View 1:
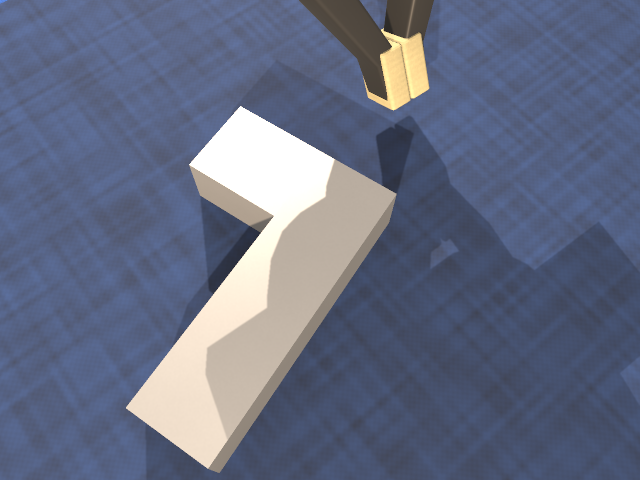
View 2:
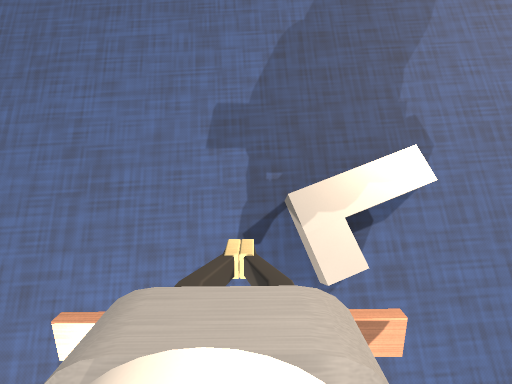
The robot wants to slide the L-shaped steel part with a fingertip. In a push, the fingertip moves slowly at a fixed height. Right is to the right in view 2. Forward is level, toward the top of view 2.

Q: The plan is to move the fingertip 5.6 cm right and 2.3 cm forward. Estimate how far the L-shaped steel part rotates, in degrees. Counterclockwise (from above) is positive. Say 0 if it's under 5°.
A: 0
